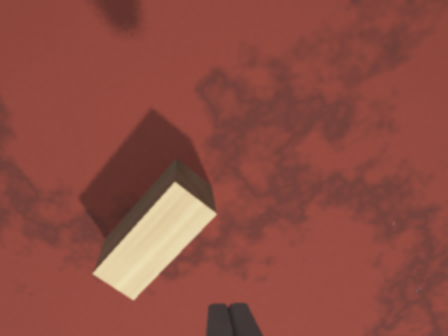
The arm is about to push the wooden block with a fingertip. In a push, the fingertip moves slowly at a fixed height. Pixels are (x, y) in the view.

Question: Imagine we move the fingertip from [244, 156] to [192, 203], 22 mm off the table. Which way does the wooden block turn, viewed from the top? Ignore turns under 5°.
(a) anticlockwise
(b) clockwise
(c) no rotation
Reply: c
